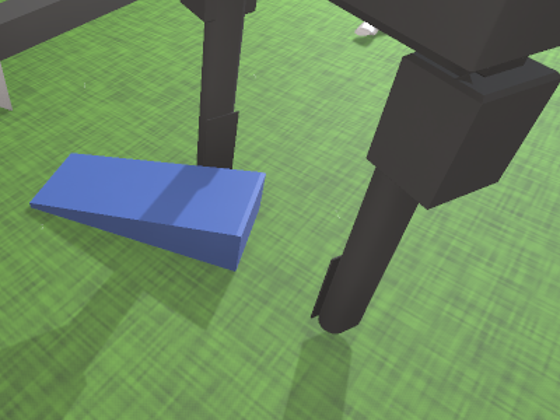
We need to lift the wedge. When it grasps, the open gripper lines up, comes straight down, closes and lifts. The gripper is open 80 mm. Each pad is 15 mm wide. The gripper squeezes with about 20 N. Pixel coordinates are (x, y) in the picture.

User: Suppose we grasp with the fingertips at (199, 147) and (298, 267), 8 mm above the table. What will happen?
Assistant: It slips out as the fingers close.
